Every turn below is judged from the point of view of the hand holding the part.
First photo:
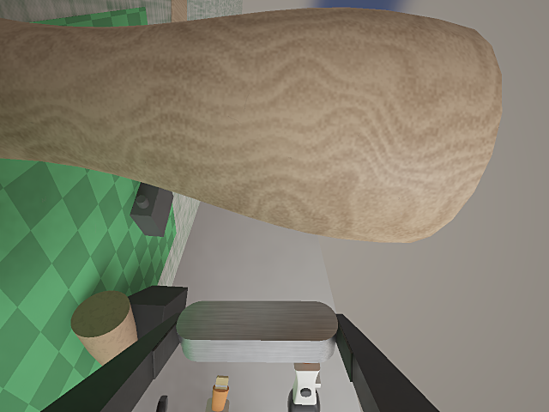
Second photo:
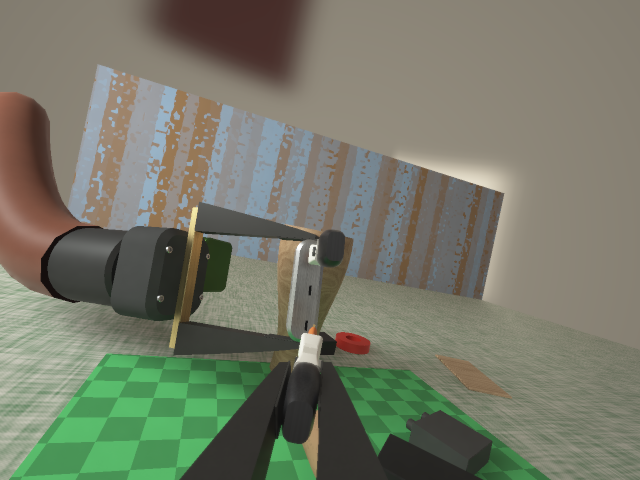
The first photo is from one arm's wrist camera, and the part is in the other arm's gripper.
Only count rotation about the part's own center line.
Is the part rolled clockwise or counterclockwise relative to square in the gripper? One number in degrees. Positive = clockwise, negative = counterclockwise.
11
